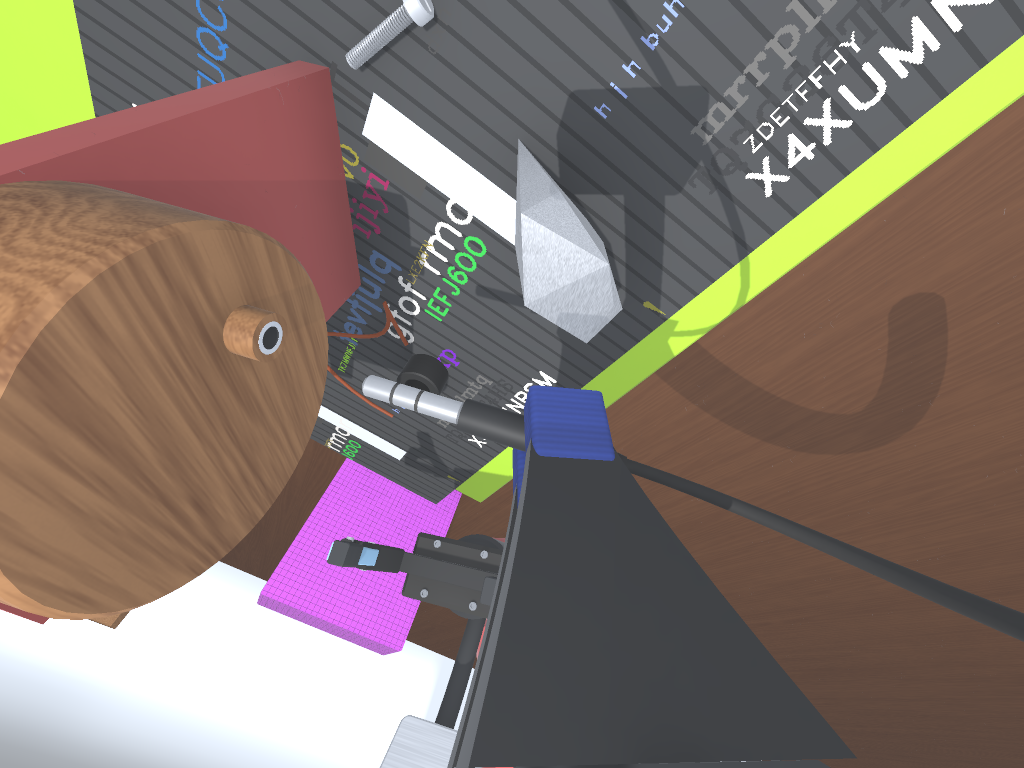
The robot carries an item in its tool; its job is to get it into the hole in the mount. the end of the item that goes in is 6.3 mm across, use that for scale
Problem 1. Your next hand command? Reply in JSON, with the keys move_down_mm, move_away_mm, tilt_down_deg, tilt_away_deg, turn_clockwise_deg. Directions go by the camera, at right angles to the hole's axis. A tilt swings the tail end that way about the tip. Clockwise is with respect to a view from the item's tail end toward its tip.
{"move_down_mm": -5.1, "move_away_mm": -4.9, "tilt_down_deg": -1, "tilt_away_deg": 3, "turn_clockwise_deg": 0}
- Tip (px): [365, 384]
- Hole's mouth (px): [270, 338]
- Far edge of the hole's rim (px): [278, 340]
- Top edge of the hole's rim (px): [274, 326]
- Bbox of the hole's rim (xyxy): [262, 326, 279, 349]
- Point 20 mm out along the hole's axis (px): [336, 357]
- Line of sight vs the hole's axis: 56°
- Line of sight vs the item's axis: 65°
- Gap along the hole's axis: 28.3 mm
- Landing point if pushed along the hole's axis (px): [275, 357]
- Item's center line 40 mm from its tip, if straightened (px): [498, 423]
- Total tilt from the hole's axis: 3°
